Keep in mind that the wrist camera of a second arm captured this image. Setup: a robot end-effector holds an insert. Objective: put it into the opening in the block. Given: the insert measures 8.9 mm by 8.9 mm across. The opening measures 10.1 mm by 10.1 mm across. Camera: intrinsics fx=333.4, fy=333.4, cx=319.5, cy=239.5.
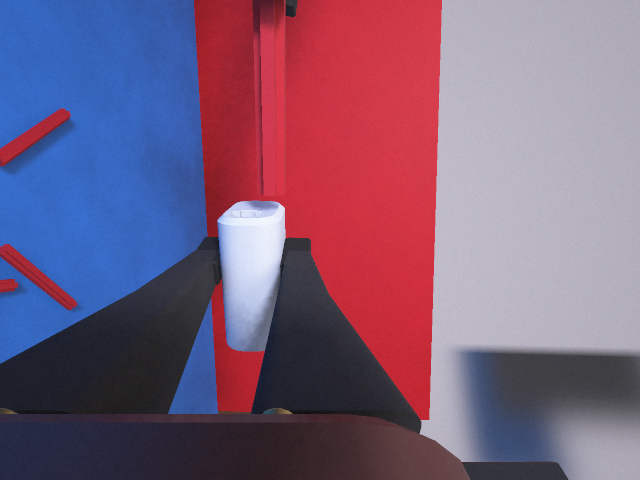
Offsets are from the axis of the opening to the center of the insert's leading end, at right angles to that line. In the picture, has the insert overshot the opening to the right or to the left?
It has overshot to the right.
